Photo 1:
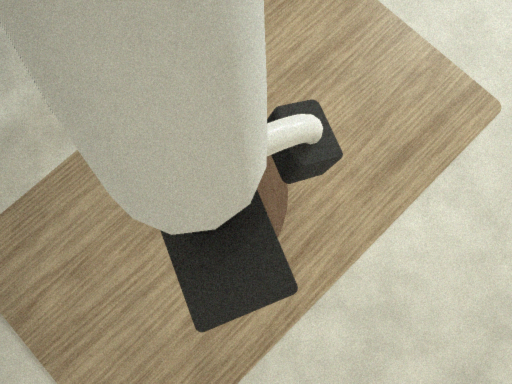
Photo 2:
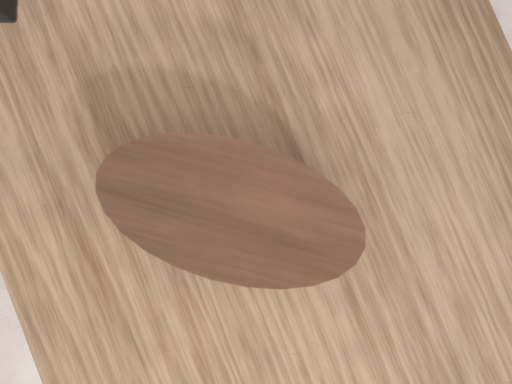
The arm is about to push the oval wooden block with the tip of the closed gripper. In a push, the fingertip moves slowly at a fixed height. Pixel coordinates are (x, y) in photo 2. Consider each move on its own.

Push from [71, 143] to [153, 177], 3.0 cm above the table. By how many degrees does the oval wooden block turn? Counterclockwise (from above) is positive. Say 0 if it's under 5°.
0

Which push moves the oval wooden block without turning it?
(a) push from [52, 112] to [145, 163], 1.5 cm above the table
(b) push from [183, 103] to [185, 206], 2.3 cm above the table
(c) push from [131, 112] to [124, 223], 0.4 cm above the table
(a)

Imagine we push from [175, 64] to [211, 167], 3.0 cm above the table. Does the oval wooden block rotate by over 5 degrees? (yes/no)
no

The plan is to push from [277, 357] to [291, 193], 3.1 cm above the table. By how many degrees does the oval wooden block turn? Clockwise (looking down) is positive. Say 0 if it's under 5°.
-33

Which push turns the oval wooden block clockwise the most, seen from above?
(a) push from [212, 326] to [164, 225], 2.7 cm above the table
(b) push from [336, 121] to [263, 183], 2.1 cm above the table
(a)
